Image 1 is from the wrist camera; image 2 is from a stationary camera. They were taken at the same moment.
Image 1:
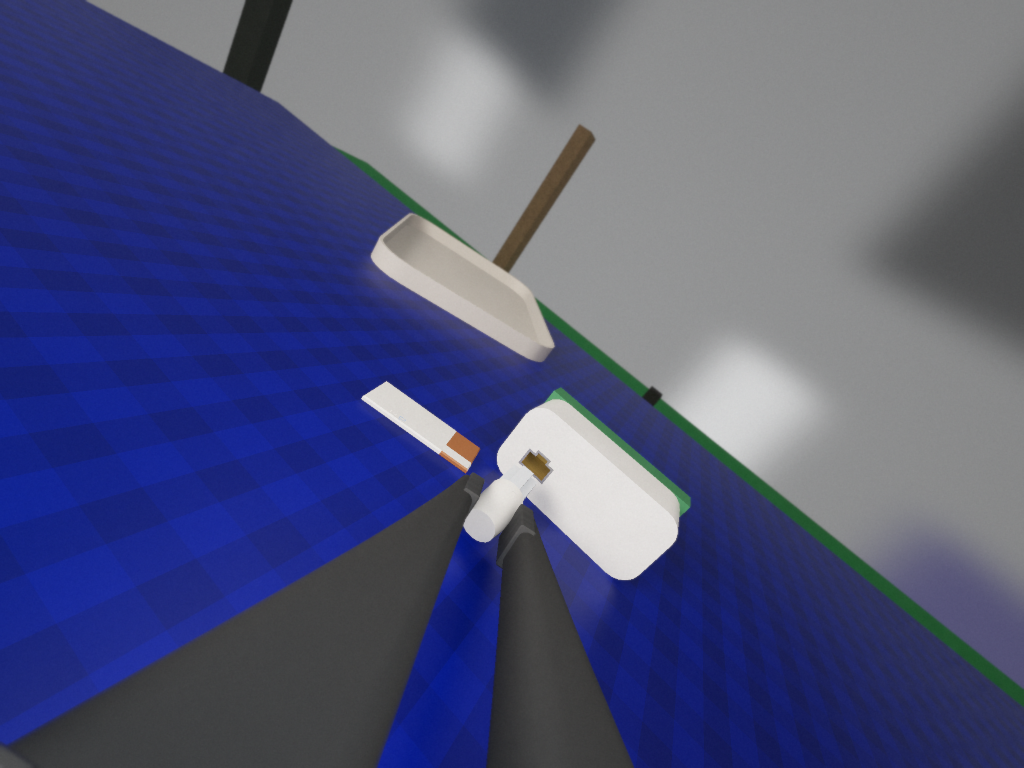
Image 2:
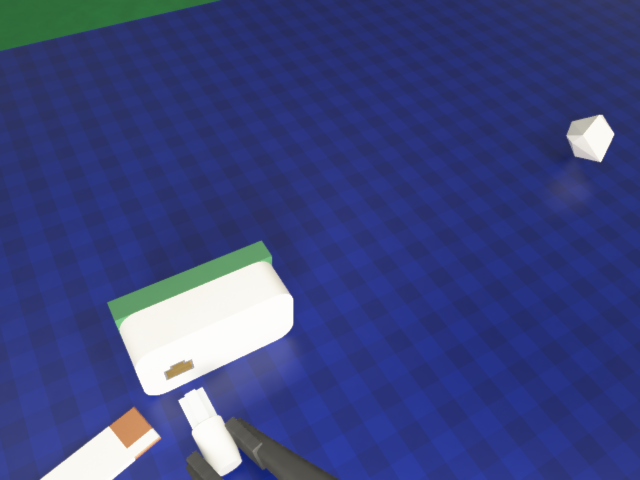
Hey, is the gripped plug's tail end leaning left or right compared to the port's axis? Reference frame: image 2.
Right

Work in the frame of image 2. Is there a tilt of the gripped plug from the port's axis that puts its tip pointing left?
Yes

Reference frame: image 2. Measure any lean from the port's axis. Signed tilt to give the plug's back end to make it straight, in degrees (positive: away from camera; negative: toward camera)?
-5°

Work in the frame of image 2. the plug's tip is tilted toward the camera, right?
yes

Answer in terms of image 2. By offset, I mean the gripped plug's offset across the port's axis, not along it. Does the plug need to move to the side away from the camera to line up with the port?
No

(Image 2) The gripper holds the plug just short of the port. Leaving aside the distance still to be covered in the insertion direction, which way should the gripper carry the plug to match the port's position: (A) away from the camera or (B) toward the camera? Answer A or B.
B
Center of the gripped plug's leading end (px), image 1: [522, 478]
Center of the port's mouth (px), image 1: [535, 466]
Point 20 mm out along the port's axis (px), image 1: [518, 481]
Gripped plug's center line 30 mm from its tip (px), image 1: [488, 515]
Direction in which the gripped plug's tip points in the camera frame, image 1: [0.41, -0.22, 0.88]
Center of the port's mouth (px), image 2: [179, 369]
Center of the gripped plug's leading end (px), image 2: [191, 396]
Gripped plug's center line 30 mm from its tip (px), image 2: [221, 454]
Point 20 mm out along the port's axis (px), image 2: [195, 405]
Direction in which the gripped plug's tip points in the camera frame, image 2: [-0.54, -0.70, 0.46]
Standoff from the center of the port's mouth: 1.46 cm
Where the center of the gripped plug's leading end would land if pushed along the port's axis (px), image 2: [179, 370]
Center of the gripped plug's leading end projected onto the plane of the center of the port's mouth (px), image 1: [534, 467]
